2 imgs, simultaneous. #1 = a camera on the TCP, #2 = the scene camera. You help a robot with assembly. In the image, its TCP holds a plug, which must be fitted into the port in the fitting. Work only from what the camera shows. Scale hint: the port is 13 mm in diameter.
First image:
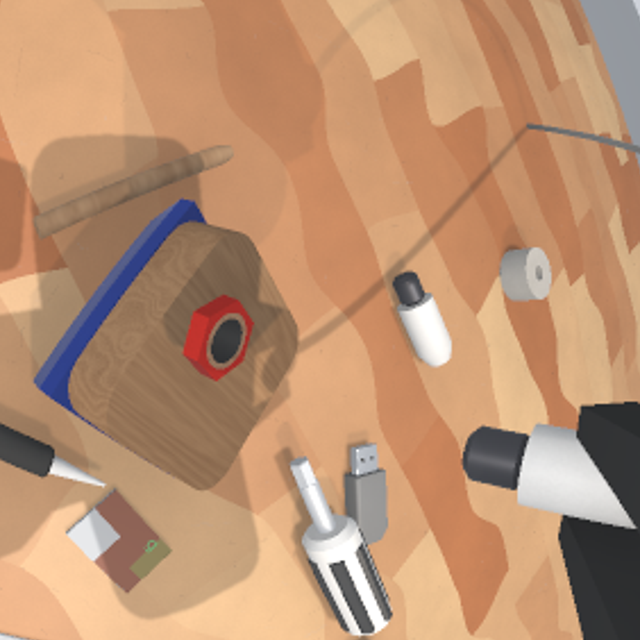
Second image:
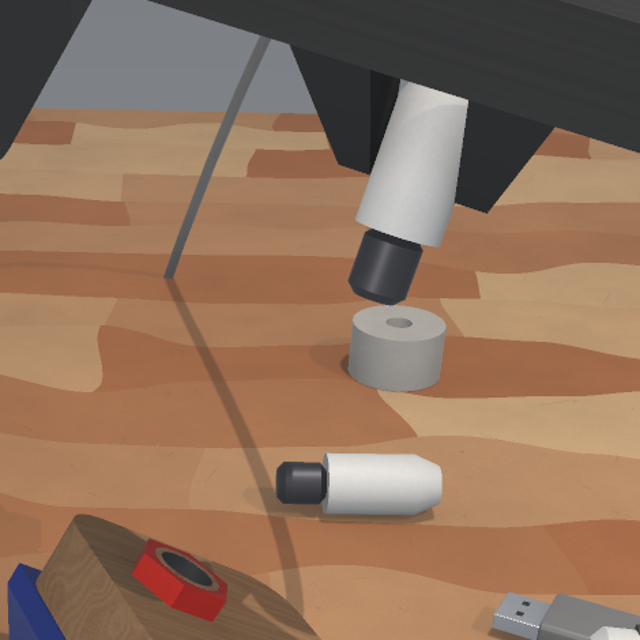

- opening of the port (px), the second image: (187, 568)
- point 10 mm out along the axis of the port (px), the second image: (210, 531)
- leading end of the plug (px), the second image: (373, 298)
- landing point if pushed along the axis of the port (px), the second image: (196, 577)
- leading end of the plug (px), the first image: (469, 451)
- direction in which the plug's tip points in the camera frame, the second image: [-0.28, 0.91, 0.31]
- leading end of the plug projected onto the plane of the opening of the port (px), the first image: (223, 352)
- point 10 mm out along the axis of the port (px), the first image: (255, 352)
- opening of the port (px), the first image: (227, 341)
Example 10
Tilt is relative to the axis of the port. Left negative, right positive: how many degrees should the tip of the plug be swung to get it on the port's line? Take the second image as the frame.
-13°
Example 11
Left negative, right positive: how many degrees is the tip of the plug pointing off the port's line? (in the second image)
13°
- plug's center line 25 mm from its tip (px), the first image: (579, 474)
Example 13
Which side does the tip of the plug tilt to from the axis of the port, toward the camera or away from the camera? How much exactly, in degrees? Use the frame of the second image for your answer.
away, 4°
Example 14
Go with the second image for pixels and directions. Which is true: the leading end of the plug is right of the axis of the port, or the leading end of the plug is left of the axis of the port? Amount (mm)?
right, 3 mm
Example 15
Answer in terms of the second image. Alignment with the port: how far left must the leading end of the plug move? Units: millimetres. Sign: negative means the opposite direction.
+3
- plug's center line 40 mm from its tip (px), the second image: (442, 105)
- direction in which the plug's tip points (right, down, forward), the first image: [-0.84, -0.11, 0.54]
